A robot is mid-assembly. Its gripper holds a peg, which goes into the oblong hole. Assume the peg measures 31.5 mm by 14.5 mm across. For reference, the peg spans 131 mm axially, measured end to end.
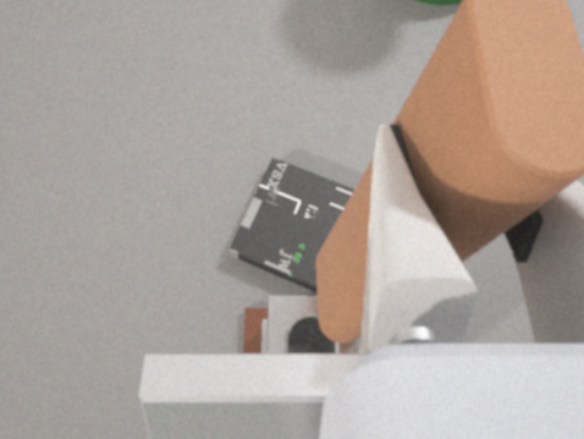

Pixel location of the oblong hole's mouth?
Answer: (311, 369)
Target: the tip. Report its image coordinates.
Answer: (339, 291)
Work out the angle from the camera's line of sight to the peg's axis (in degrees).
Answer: 17
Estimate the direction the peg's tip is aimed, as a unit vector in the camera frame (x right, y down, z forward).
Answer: [-0.07, 0.45, 0.89]
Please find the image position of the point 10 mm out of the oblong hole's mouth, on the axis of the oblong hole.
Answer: (314, 365)
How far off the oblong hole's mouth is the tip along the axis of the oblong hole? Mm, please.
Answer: Can't tell exactly when looking along the axis: probably 0 to 6 mm. A side view would settle it.
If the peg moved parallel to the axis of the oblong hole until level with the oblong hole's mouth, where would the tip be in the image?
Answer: (338, 293)
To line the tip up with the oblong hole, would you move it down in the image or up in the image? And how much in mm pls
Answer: 22.9 mm down
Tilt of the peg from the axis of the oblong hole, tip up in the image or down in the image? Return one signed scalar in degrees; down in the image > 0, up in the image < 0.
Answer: 0
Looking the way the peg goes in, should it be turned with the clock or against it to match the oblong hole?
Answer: With it
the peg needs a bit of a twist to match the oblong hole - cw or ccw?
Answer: cw
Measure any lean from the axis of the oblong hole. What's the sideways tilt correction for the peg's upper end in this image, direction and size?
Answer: Left, 4°
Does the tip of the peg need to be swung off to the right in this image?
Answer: Yes.
